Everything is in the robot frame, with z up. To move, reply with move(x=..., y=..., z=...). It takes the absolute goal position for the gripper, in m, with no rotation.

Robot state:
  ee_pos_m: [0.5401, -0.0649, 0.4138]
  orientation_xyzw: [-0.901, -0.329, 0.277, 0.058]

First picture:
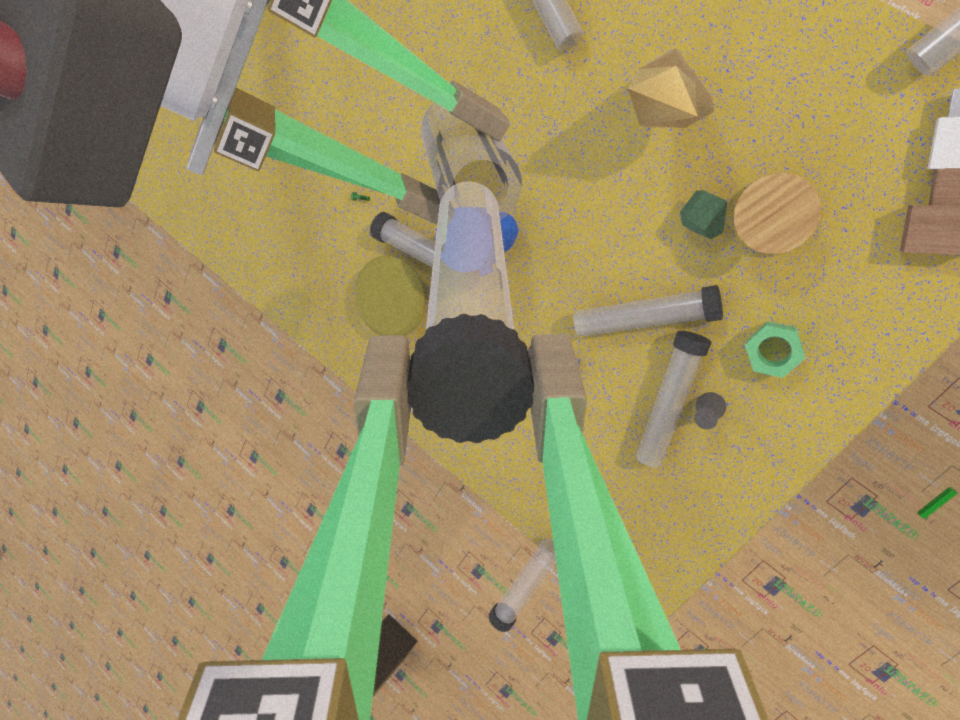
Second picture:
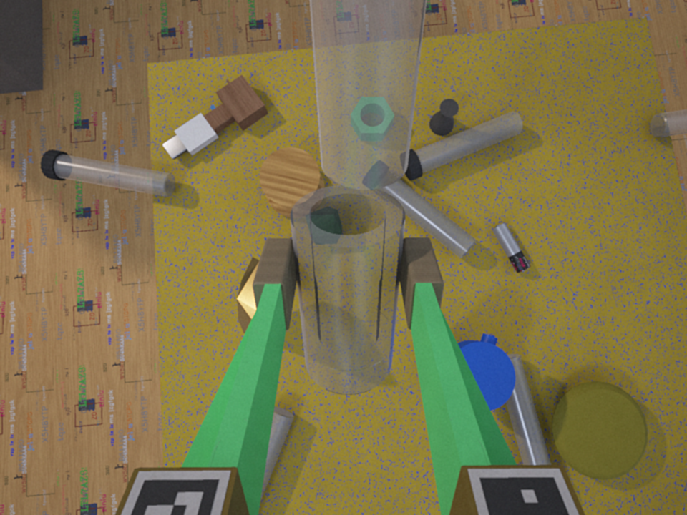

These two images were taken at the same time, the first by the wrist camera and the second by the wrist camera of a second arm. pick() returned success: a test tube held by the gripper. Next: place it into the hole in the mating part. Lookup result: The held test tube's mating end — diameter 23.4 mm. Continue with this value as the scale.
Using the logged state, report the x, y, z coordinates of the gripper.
[0.5401, -0.0649, 0.4138]
